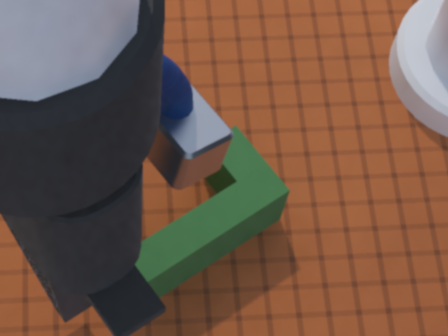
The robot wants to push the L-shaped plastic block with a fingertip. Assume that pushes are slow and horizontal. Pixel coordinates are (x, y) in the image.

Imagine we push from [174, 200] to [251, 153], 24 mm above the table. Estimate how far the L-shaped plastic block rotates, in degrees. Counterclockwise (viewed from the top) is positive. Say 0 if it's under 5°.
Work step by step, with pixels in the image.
In the image, it goes mostly right.
The center of mass is at [208, 222]. Projected to the push's height, it's at [209, 216].
The push's line passes above the center of mass.
Pushing right, above the center of mass, turns it clockwise.
Answer: -11
